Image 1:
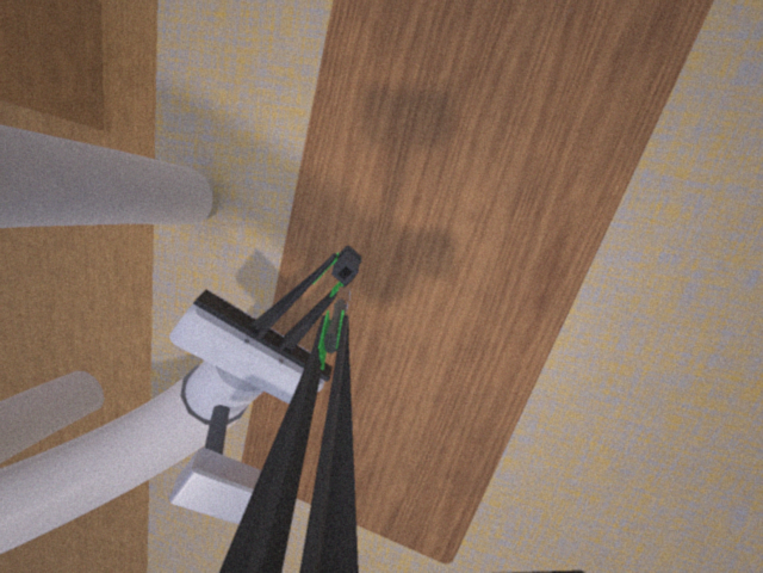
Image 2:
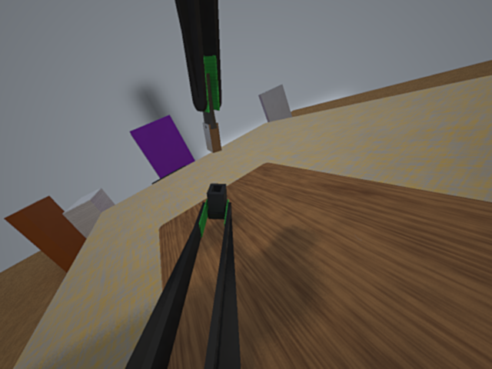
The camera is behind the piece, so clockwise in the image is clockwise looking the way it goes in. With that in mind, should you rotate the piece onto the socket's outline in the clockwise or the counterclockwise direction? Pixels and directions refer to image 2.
Rotate it in the clockwise direction.
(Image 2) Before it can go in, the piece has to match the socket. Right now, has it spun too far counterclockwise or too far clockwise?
counterclockwise
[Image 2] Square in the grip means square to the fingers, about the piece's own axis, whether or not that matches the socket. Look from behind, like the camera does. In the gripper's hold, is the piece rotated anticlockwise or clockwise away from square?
It's rotated clockwise by 9 degrees.
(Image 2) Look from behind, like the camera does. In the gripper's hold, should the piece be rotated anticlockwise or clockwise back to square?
It should be rotated anticlockwise by 9 degrees.
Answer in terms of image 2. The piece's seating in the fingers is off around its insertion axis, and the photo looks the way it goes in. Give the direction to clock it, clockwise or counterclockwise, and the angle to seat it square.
counterclockwise, 9°
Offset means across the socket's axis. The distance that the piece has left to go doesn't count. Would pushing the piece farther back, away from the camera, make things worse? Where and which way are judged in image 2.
Yes
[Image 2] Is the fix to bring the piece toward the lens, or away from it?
Toward the lens, 4 mm.
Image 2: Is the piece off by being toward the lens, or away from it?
Away from the lens, 4 mm.
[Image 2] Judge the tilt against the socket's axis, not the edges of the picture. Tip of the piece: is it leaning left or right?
Right.
